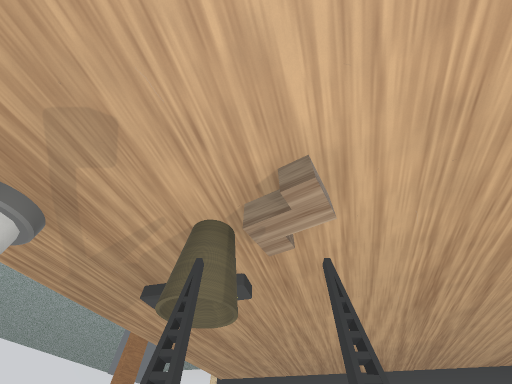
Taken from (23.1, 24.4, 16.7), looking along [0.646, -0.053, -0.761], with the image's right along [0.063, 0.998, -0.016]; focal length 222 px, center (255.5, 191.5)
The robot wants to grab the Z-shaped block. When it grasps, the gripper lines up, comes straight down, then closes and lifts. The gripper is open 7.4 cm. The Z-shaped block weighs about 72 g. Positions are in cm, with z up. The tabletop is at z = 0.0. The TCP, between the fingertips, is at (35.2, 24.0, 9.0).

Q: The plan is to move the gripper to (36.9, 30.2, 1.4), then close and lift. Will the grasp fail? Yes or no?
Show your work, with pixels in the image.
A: Open fingertips: (290, 196) and (371, 196)
Their height above the table: 1.4 cm
Way in: a finger hits the Z-shaped block at (288, 214).
Answer: Yes

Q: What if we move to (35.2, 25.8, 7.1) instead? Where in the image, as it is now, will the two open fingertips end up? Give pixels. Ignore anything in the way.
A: (234, 235) and (344, 235)

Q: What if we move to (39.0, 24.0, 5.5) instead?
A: (220, 250) and (308, 249)

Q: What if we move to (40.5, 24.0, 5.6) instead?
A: (223, 260) and (307, 260)
